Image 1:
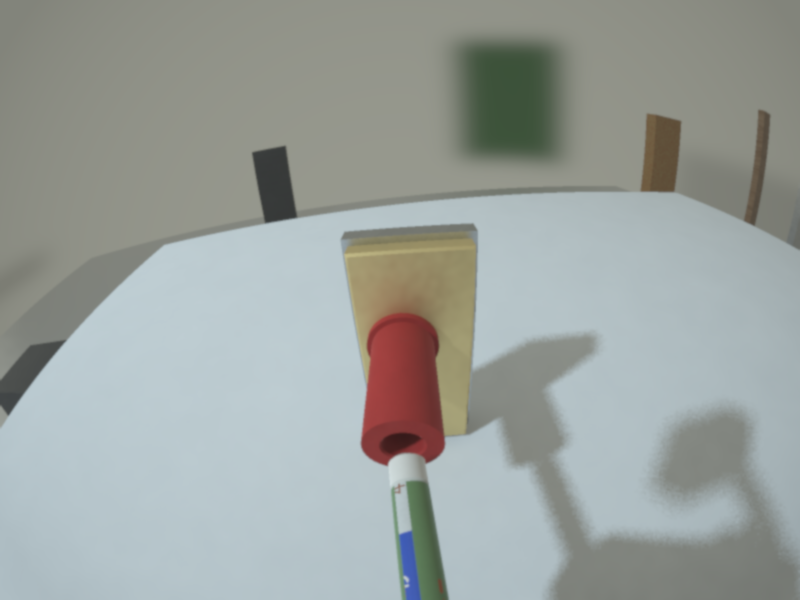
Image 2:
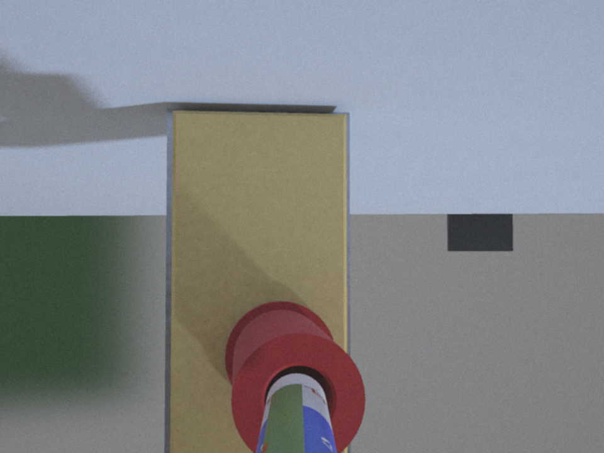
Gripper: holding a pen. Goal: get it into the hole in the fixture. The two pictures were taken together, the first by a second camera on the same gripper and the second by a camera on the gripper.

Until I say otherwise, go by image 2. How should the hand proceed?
Swing the pen's back end 5.4° right, pivoting on its leading end. Move the pen 0.9 mm right and 0.8 mm down in the image. Then push it straight in.
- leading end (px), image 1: [406, 460]
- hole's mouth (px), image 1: [403, 446]
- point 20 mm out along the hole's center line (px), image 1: [403, 509]
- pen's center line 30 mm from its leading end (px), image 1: [420, 563]
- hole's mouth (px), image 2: [299, 400]
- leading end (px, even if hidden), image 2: [296, 402]
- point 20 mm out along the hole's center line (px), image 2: [312, 433]
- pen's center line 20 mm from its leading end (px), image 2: [296, 436]
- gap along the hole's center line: 4.4 mm
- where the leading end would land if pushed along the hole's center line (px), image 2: [294, 396]
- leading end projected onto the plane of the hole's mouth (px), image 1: [406, 448]

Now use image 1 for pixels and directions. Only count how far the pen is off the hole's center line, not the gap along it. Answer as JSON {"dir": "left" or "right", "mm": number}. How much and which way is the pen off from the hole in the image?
{"dir": "right", "mm": 0.9}

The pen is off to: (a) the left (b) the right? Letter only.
b
